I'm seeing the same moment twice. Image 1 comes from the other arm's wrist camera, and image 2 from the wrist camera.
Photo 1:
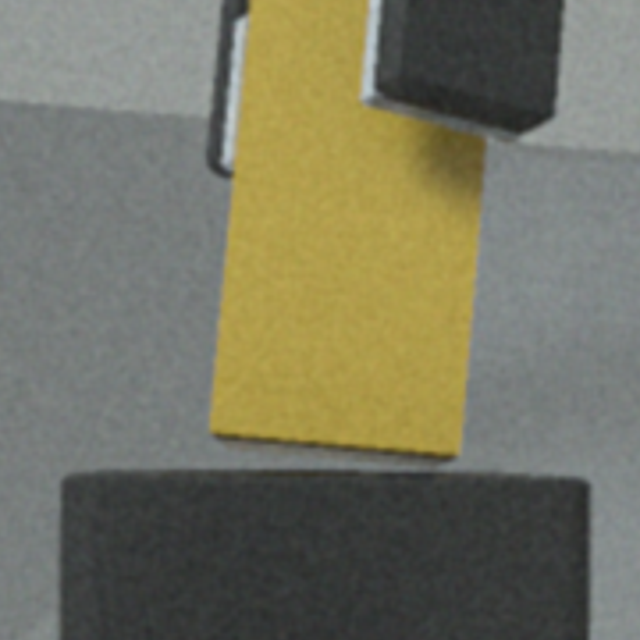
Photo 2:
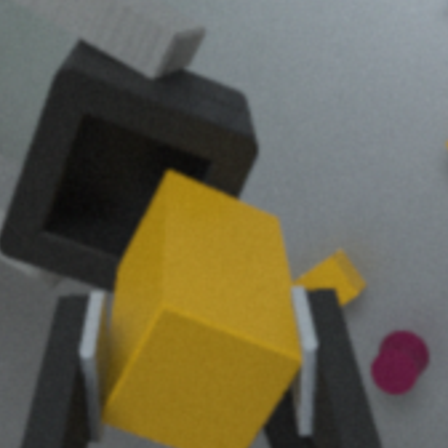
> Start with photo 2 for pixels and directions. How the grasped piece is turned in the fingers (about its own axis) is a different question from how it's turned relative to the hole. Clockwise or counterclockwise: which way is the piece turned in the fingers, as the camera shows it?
clockwise

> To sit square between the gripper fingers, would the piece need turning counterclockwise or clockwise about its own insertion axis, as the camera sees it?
Counterclockwise

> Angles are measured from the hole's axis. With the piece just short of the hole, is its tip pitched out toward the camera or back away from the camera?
Out toward the camera

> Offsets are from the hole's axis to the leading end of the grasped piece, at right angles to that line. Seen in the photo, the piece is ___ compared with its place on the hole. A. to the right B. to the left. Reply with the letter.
A

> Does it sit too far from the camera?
Yes.

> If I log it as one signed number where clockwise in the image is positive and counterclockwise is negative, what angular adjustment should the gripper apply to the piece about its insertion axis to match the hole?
-4°

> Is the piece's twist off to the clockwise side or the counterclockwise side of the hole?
clockwise

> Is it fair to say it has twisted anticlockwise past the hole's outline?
No
